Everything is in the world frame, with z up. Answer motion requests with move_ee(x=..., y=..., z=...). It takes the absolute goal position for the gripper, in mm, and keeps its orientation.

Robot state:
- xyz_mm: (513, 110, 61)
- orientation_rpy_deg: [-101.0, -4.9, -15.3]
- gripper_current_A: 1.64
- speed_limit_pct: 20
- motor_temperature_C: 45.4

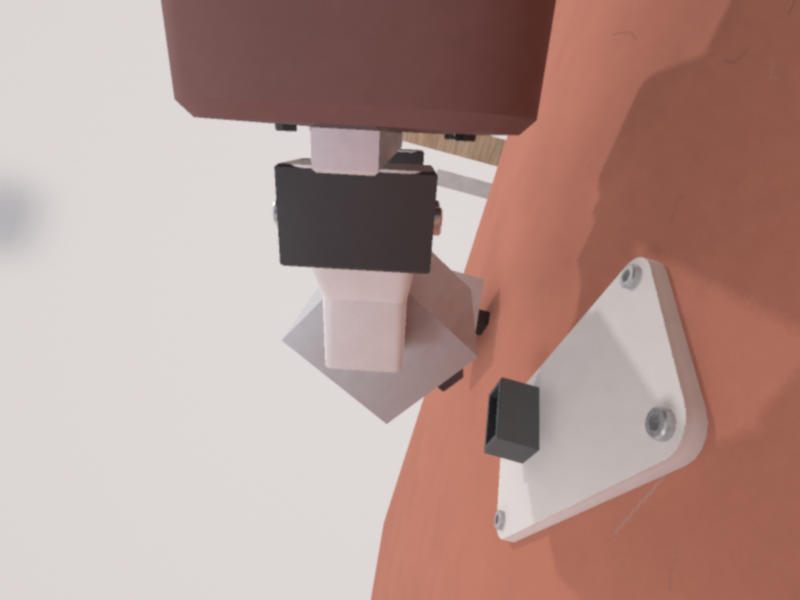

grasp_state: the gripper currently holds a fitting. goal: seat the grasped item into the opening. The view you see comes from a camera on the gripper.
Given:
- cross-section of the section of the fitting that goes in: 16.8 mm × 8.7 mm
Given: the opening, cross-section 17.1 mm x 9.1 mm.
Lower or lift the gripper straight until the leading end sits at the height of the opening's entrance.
move_ee(x=513, y=110, z=47)
